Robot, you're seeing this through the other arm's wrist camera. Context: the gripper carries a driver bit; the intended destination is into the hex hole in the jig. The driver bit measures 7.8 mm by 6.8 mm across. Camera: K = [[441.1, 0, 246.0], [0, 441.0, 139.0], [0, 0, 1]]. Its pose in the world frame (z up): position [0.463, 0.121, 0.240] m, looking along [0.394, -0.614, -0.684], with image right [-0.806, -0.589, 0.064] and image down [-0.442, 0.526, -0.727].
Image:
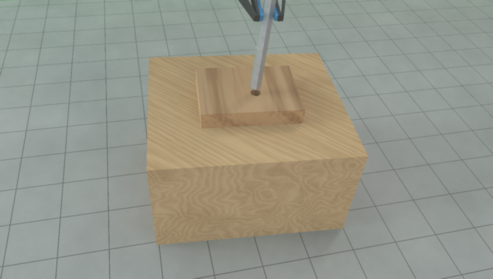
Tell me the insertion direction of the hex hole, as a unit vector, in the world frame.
[0.00, 0.00, -1.00]
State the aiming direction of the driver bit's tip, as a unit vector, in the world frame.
[-0.02, 0.15, -0.99]
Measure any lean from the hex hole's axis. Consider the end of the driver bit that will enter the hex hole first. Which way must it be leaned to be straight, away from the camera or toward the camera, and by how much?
Away from the camera, 8°
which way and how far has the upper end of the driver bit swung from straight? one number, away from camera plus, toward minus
+8°
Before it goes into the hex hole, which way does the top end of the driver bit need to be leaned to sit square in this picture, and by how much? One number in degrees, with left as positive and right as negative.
4°
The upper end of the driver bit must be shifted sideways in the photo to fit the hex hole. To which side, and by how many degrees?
Left, 4°
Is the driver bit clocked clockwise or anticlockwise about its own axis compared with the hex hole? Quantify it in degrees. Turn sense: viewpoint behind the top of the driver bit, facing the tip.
Unclear from this view: probably between 19° clockwise and 16° anticlockwise. I'd look again from closer, or from another side.
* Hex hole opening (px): (255, 92)
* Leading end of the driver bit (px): (255, 87)
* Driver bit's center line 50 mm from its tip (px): (266, 18)
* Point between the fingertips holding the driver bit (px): (269, 18)
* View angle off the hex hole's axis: 53°
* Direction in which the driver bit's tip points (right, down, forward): [-0.14, 0.80, 0.58]
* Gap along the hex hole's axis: 5 mm
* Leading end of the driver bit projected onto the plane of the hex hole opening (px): (254, 93)
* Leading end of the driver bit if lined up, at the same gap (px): (256, 87)
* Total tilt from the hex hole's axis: 9°
